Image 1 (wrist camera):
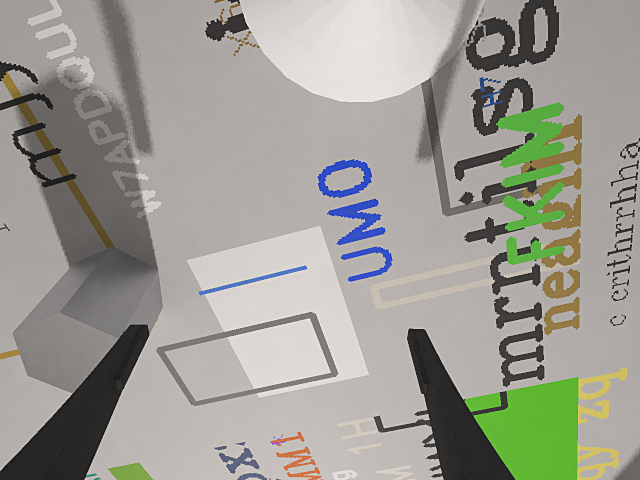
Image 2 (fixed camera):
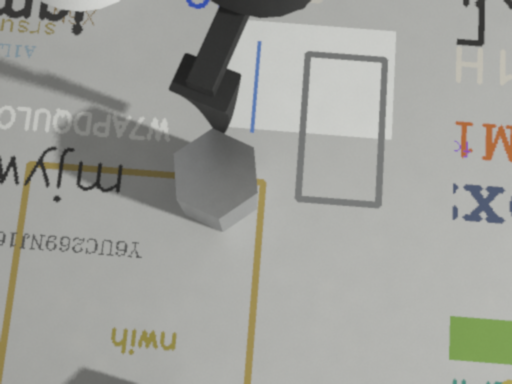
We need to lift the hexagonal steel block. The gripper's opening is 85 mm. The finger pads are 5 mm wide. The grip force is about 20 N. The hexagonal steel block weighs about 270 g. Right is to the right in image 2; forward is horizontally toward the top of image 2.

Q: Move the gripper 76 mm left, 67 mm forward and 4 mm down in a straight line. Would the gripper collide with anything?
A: No.
